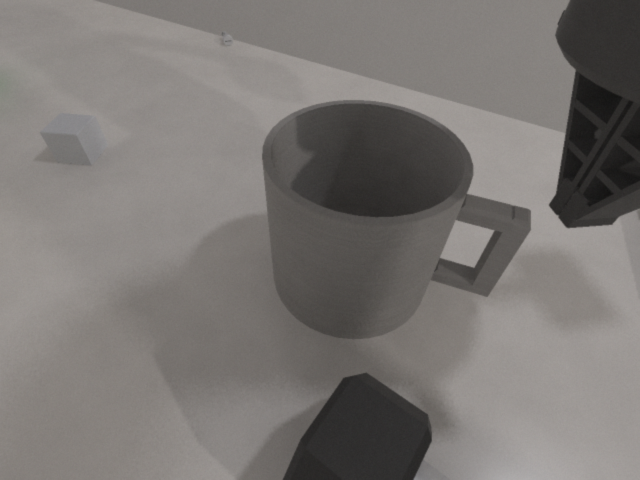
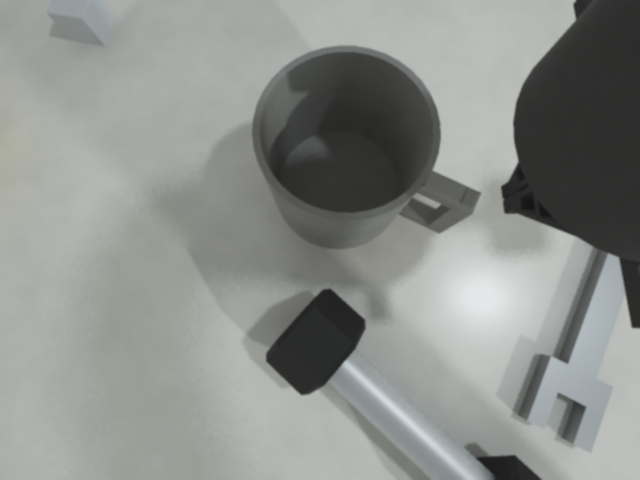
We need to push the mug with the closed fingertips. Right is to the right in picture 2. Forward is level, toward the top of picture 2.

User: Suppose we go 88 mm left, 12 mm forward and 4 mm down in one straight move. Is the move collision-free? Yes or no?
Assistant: No
